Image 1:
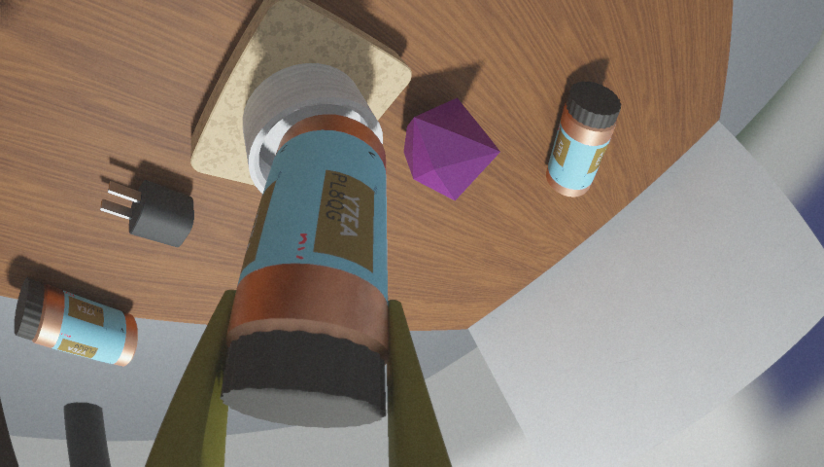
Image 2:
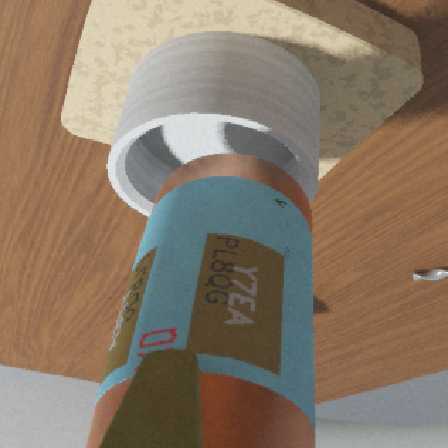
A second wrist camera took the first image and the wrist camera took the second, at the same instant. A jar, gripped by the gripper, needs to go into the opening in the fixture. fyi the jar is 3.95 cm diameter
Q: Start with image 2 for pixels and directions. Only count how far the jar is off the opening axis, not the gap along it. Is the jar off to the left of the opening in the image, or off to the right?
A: It's off to the right.
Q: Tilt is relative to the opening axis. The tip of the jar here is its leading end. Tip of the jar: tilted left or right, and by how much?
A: Right by 3°
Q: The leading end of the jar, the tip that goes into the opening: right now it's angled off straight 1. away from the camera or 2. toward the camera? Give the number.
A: 1
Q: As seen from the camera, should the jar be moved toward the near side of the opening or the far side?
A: near
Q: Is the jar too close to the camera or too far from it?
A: Too far
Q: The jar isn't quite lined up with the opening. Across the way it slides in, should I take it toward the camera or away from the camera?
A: toward
